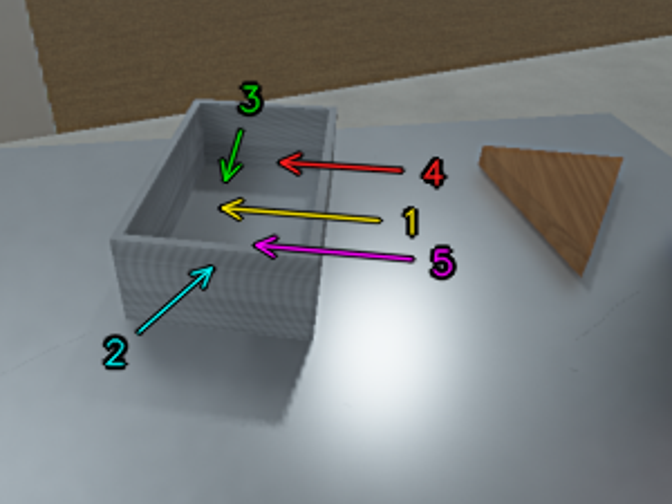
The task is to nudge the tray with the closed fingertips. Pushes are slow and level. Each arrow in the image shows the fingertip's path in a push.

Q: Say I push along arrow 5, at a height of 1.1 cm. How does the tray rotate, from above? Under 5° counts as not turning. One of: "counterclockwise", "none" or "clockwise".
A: clockwise
